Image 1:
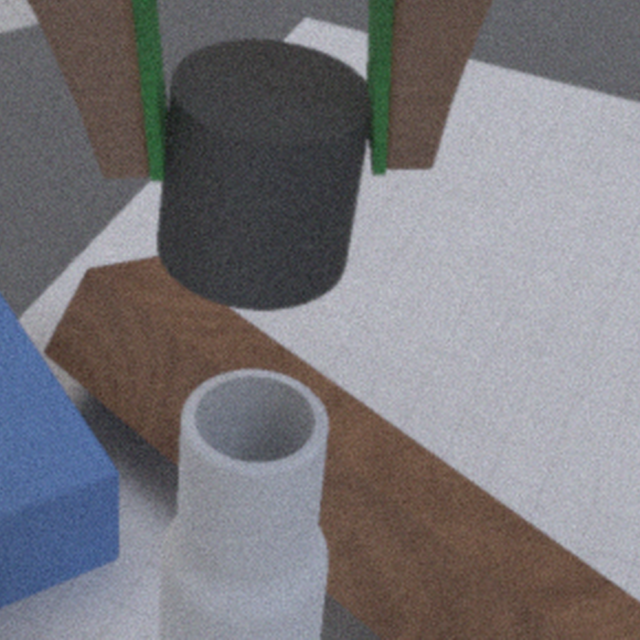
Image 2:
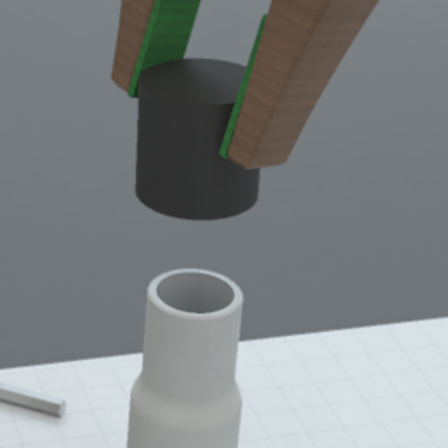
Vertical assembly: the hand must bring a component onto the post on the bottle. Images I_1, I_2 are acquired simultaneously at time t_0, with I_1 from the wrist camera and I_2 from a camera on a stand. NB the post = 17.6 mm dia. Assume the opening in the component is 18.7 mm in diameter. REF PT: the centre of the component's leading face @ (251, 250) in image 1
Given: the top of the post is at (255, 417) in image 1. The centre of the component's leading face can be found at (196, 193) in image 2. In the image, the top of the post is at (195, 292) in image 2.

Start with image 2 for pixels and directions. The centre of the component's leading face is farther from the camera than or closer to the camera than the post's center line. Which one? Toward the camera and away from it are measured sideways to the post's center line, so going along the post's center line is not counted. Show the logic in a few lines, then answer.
Image 2: leading end at (196, 193), post at (195, 292)
Image 1: leading end at (251, 250), post at (255, 417)
Let g be the gap along the axis, d the offset away from image 2's camera, and s the offset to the right in image 2
s ≈ -1.3 mm
In image 2 it looks 17.1 mm out along the axis: 0.86 g + 0.52 d = 17.1
In image 1 it looks 18.3 mm out along the axis: 0.73 g - 0.46 d - 0.51 s = 18.3
Solving: g = 22.0 mm, d = -3.5 mm
Final answer: closer

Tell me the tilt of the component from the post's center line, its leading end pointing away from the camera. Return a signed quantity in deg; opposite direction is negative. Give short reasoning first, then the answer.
If it were straight, the component would be seen about 62° from end-on
It's seen about 65° from end-on
Its rear end leans 65 - 62 = 3° farther from the camera, so its leading end points closer to the camera
Final answer: -3

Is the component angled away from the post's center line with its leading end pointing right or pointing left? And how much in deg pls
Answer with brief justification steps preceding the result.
Leading end at (196, 193)
20 mm back along its center line: (201, 88)
If it were straight, that would be at (205, 90)
The difference has a component of 3.8 px left
At about 5.83 px/mm, that's 3.8 / 5.83 = 0.7 mm
Its rear end leans asin(0.7 / 20) = 2° that way, so its leading end points right
Final answer: 2° right

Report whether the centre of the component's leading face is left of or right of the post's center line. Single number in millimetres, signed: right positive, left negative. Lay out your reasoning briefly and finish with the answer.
Leading end at (196, 193), post at (195, 292)
Gap along the axis ≈ 22.1 mm
Pushed straight on, it lands at (187, 301)
Its miss has a component of 7.0 px left
Scale that way ≈ 5.48 px/mm
Offset = 7.0 / 5.48 = 1.3 mm
Final answer: -1.3
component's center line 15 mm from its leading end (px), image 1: (266, 139)
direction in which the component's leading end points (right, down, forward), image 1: [-0.12, 0.87, 0.48]
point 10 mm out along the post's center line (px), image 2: (199, 244)
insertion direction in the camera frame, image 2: [-0.07, 0.92, 0.40]
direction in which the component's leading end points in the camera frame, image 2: [-0.04, 0.93, 0.36]
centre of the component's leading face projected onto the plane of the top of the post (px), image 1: (242, 397)

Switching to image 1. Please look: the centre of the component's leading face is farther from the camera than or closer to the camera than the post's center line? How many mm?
3.3 mm farther
